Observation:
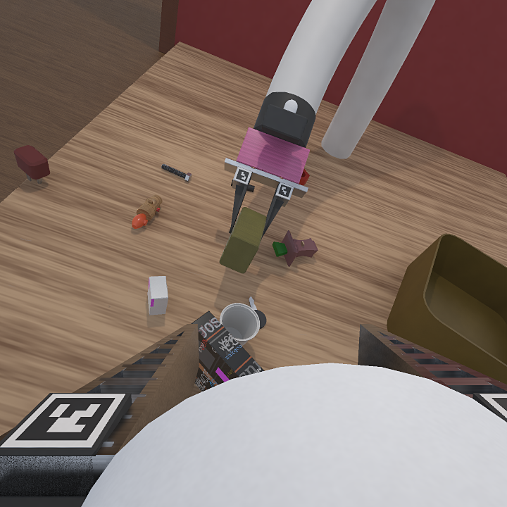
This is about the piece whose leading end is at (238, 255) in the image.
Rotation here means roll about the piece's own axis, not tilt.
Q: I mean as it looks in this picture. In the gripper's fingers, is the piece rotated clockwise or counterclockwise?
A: Clockwise

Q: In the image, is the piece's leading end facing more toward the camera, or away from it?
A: Toward

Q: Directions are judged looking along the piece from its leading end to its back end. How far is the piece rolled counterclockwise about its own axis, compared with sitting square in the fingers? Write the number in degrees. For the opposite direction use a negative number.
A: -6
